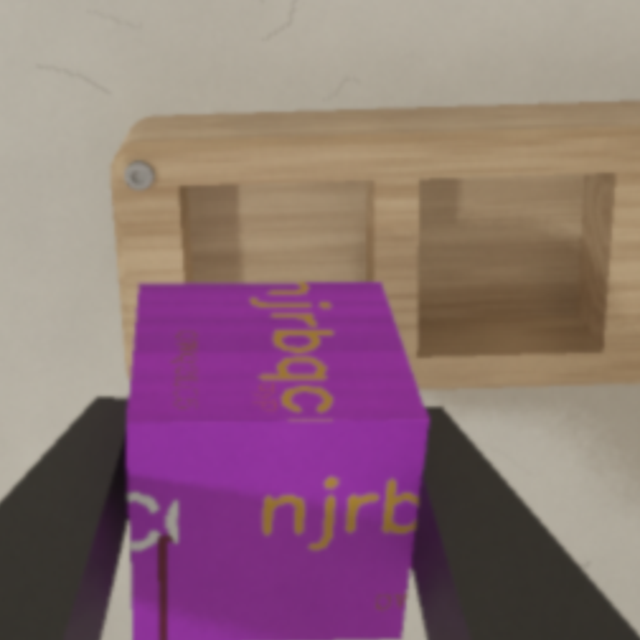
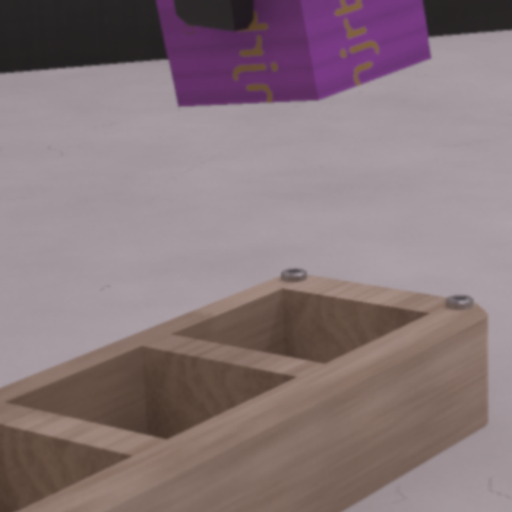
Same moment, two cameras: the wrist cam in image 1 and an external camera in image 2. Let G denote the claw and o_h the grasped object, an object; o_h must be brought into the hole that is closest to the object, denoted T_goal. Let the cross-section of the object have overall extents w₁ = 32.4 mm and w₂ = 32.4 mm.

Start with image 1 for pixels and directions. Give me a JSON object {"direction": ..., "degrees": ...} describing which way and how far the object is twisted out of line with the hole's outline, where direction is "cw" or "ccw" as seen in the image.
{"direction": "cw", "degrees": 4}

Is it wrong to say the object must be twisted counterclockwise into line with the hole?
No

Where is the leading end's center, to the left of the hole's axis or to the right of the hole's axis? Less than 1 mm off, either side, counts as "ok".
left

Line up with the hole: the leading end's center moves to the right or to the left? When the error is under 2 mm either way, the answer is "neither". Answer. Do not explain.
right

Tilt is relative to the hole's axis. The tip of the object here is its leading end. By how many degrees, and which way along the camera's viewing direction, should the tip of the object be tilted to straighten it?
8° away from the camera

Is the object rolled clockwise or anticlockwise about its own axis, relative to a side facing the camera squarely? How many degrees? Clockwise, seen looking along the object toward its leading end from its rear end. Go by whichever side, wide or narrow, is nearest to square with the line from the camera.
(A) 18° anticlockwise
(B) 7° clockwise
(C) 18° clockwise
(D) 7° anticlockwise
B
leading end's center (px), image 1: (257, 384)
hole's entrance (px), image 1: (279, 274)
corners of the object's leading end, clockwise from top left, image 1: (138, 282), (381, 282), (363, 475), (142, 479)
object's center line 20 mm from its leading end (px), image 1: (267, 476)
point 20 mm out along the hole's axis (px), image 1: (280, 318)
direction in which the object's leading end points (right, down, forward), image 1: [-0.07, -0.43, 0.90]
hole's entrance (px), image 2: (302, 323)
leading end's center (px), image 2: (305, 82)
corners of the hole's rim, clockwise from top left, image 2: (170, 334), (282, 288), (430, 313), (324, 363)
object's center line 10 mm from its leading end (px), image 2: (295, 26)
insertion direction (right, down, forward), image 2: [0.02, 0.95, 0.31]
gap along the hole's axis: 4.37 cm
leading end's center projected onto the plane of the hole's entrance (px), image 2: (314, 319)
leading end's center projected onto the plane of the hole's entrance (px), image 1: (260, 274)
